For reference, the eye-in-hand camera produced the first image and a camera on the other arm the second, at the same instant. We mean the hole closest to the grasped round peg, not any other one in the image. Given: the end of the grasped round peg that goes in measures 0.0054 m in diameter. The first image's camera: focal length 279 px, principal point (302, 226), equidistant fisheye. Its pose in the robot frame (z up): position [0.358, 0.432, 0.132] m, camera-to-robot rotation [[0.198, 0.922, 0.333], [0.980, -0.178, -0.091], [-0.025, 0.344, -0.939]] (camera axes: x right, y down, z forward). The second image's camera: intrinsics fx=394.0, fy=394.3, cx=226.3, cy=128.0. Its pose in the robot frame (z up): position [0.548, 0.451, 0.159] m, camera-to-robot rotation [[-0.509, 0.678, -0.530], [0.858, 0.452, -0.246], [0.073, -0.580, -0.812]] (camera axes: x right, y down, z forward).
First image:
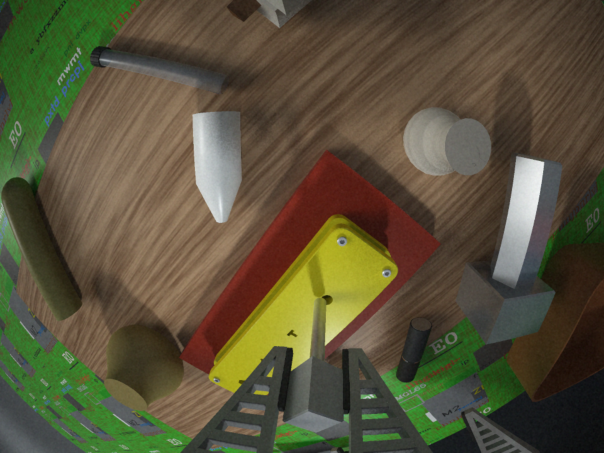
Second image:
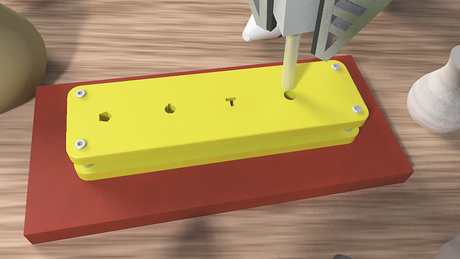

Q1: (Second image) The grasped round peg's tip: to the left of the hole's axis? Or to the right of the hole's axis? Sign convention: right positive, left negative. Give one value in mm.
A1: -2.3
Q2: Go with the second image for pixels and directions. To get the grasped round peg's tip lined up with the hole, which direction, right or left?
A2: right
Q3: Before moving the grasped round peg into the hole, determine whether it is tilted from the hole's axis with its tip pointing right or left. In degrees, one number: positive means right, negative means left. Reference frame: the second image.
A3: +6
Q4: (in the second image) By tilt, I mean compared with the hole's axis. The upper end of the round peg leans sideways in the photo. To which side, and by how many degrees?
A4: Left, 6°
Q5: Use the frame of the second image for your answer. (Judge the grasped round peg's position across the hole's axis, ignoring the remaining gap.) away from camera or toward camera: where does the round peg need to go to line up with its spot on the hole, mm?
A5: toward camera, 2.1 mm
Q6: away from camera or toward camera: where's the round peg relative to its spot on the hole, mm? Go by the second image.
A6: away from camera, 2.1 mm
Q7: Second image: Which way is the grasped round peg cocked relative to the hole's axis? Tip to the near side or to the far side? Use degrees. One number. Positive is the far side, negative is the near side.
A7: +4
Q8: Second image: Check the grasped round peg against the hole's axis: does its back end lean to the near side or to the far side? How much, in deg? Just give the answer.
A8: near side, 4°
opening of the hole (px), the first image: (326, 300)
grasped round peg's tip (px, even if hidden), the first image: (320, 301)
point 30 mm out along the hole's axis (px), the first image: (330, 346)
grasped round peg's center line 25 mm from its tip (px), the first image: (317, 344)
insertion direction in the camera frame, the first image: [0.03, -0.34, 0.94]
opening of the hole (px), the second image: (290, 95)
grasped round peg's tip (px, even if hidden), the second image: (287, 86)
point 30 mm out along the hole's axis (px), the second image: (306, 43)
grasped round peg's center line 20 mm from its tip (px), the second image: (291, 54)
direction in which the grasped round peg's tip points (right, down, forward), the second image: [0.05, 0.55, 0.84]
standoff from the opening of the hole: 2.3 mm
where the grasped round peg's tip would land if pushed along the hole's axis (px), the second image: (286, 90)
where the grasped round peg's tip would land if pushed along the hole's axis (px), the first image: (320, 298)
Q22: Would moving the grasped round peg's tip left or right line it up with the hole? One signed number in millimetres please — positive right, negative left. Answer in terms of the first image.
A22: +2.9
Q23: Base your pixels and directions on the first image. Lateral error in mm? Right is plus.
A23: -2.9 mm
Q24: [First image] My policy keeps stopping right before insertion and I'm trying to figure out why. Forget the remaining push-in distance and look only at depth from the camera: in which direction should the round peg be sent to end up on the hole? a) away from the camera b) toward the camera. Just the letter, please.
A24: a
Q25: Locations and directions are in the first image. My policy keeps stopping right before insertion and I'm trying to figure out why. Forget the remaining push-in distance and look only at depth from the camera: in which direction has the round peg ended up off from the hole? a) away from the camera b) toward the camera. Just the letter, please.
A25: b
